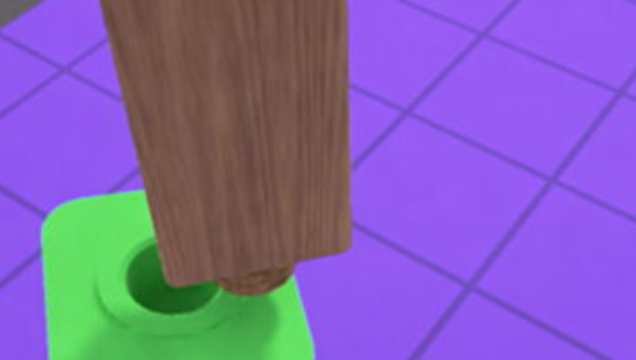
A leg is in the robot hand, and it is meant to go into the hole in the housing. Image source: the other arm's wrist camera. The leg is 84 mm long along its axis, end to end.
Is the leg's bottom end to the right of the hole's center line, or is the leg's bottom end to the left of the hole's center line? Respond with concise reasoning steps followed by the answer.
Tip at [252, 261], hole at [173, 272]
Gap along the axis ≈ 5.4 mm
Pushed straight in, it lands at [253, 281]
Its miss has a component of 78.5 px right
Scale that way ≈ 5.62 px/mm
Offset = 78.5 / 5.62 = 14.0 mm
=> Right

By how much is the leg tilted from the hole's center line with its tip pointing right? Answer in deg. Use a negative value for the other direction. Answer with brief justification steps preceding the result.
Tip at [252, 261]
30 mm back along its center line: [235, 134]
If it were straight, that would be at [251, 126]
The difference has a component of 16.4 px left
At about 6.95 px/mm, that's 16.4 / 6.95 = 2.4 mm
Its rear end leans asin(2.4 / 30) = 5° that way, so its tip points right
=> 5

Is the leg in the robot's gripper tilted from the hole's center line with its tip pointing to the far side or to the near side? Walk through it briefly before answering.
If it were straight, the leg would be seen about 40° from end-on
It's seen about 38° from end-on
Its rear end leans 40 - 38 = 2° to the near side, so its tip points to the far side
=> Far side

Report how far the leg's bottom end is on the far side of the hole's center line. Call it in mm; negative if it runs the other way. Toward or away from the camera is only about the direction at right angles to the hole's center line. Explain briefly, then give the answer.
Tip at [252, 261], hole at [173, 272]
Gap along the axis ≈ 5.4 mm
Pushed straight in, it lands at [253, 281]
Its miss has a component of 13.9 px to the near side
Scale that way ≈ 4.35 px/mm
Offset = 13.9 / 4.35 = 3.2 mm
=> -3.2

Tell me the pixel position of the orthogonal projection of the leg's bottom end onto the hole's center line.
[171, 252]
